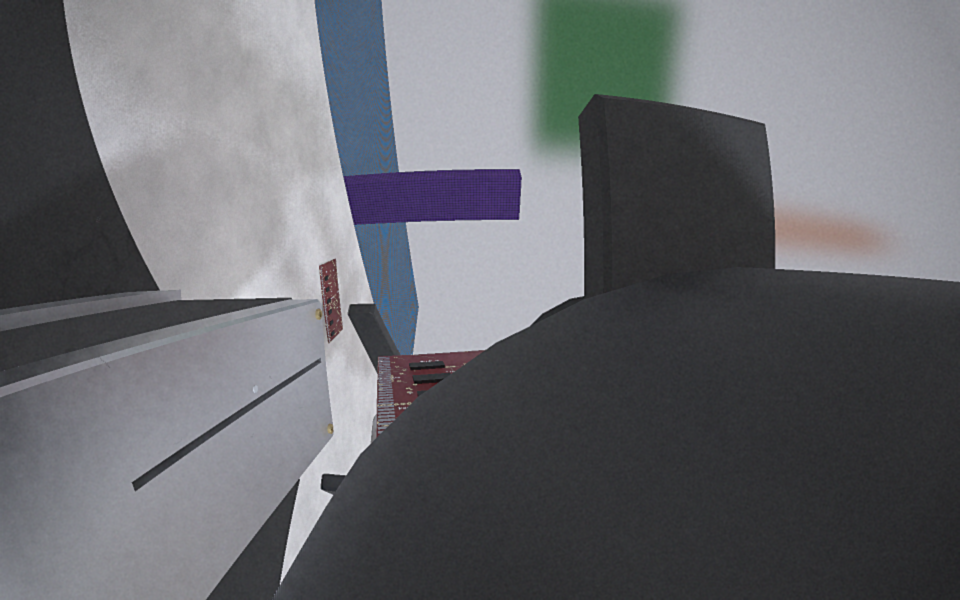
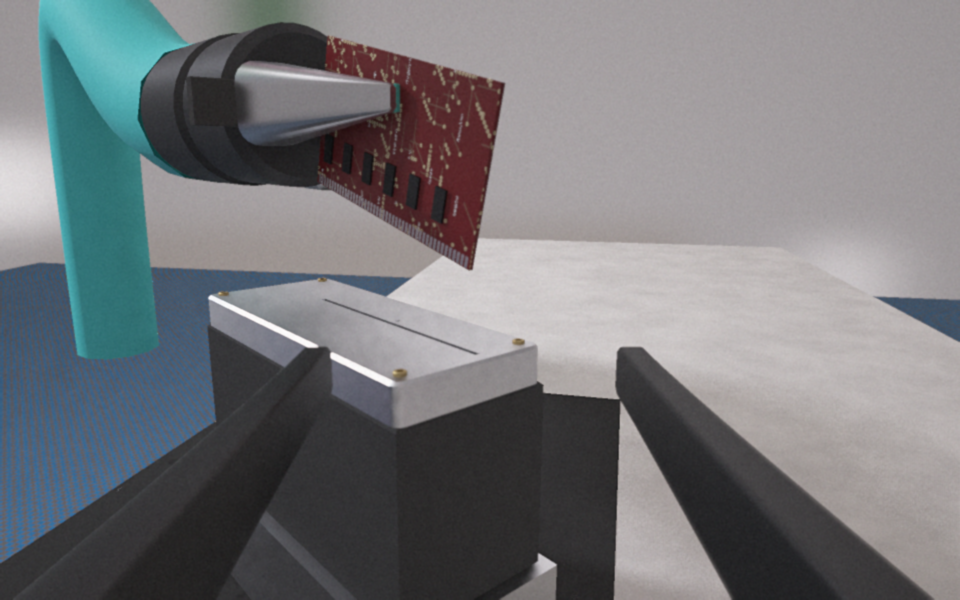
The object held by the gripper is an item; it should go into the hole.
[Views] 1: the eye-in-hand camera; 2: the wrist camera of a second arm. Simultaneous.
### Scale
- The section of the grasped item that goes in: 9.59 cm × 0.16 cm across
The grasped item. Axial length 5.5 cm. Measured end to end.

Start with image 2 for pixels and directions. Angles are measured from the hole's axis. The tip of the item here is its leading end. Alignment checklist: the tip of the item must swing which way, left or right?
right
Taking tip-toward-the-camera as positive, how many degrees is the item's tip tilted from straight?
-11 degrees
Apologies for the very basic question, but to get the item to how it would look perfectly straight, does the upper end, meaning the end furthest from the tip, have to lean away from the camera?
Yes
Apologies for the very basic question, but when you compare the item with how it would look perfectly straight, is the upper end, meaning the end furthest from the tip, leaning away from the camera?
No
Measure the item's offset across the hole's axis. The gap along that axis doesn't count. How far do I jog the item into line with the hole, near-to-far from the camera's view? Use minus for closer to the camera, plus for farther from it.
-5.1 mm
